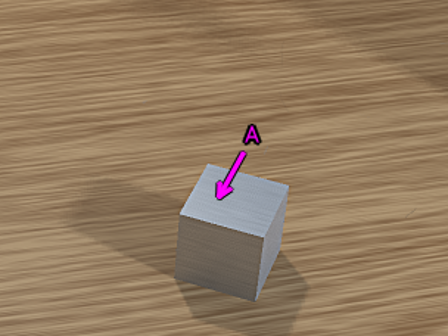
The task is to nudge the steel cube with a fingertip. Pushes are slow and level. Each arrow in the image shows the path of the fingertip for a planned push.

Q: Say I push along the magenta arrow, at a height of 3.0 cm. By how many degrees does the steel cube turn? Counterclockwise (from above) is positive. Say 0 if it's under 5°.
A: 21
